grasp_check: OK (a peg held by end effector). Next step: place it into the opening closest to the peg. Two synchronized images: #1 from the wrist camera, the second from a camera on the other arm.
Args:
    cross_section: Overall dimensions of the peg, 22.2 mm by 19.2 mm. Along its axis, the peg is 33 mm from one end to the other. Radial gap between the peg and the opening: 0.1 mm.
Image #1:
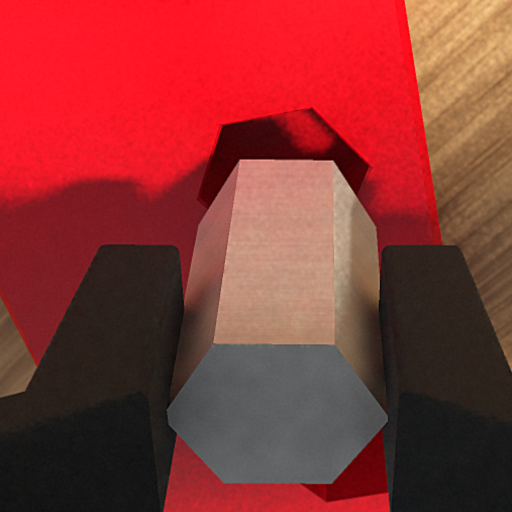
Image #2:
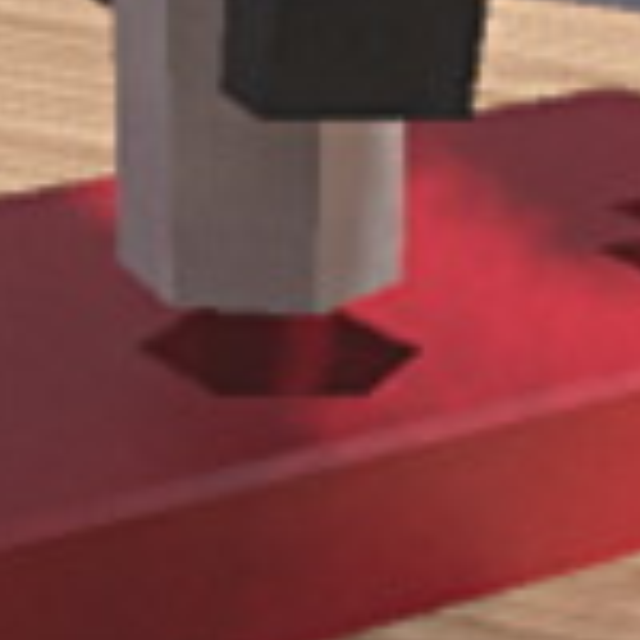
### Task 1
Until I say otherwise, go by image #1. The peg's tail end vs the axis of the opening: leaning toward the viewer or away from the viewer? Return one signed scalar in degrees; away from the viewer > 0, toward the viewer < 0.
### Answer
0

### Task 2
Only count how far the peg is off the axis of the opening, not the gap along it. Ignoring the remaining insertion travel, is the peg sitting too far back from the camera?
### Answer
Yes.

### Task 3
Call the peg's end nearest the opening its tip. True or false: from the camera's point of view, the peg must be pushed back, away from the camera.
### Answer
False

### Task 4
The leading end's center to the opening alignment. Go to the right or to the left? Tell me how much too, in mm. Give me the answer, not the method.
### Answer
1 mm left

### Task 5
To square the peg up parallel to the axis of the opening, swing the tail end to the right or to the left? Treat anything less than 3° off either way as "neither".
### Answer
neither

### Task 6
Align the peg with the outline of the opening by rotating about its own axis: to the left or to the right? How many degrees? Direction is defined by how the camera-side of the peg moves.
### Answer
12° left
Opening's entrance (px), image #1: [283, 183]
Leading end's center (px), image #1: [287, 226]
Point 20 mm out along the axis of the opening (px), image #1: [282, 278]
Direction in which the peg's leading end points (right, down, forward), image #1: [-0.01, -0.58, 0.81]
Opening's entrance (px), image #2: [280, 347]
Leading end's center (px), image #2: [259, 270]
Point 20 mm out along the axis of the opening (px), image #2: [284, 95]
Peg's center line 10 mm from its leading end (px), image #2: [259, 141]
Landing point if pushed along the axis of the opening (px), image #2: [258, 352]
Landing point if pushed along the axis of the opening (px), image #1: [287, 196]

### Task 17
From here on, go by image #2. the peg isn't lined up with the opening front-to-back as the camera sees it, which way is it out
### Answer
forward, toward the camera

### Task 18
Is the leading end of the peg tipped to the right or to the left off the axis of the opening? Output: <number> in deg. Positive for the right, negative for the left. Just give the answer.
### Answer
1
